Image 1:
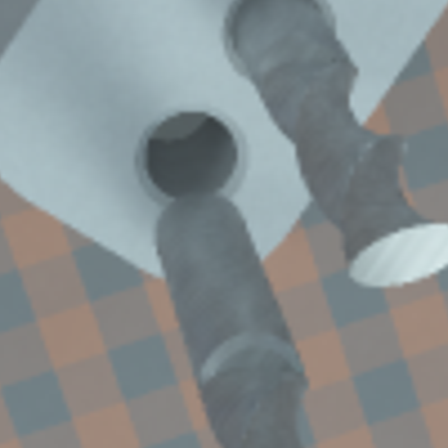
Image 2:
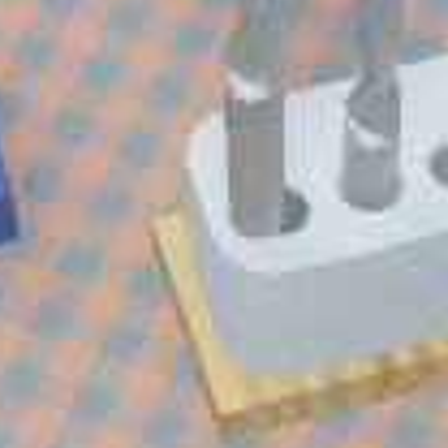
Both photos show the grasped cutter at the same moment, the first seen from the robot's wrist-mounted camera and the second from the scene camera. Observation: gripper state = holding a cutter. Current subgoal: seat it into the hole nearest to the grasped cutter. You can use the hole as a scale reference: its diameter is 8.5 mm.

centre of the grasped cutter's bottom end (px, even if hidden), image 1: (199, 231)
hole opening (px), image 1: (192, 159)
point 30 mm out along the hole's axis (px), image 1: (236, 274)
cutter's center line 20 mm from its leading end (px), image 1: (228, 314)
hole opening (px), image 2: (280, 207)
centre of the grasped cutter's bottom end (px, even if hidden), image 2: (257, 219)
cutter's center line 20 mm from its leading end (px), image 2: (254, 138)
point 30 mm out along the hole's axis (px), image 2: (279, 82)
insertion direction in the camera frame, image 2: [-0.04, 0.50, 0.86]
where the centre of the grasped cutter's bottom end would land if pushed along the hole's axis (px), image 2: (257, 232)
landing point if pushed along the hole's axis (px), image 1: (194, 219)

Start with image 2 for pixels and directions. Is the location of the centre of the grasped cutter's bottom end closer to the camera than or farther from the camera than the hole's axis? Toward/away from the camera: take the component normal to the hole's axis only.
closer

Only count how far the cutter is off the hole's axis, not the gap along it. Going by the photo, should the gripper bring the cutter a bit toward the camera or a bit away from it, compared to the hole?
A bit away from the camera, 5 mm.

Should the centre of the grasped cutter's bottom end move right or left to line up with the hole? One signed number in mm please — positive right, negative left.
3
